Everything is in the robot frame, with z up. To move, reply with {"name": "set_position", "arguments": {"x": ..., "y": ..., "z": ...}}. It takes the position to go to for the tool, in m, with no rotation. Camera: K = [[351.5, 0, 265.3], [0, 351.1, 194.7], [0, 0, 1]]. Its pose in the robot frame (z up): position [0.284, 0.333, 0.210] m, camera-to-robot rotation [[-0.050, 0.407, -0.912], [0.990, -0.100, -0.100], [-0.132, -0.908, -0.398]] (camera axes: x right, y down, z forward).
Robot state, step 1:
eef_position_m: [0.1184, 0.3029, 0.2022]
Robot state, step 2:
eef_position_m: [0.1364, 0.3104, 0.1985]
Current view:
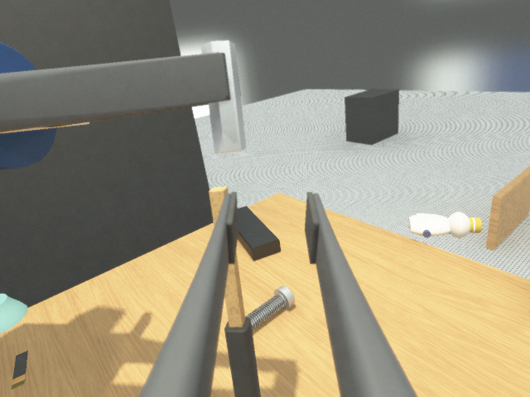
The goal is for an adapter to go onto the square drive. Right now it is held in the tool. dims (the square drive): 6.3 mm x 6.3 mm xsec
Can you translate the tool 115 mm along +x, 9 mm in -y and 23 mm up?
{"name": "set_position", "arguments": {"x": 0.2514, "y": 0.3014, "z": 0.2215}}
